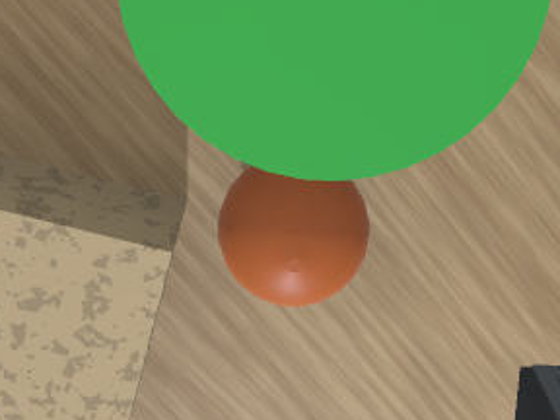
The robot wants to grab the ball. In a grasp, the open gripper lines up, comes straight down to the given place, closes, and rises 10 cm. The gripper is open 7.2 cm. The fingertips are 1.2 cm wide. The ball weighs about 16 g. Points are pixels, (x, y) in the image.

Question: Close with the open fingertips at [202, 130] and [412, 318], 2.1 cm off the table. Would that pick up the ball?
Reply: Yes.
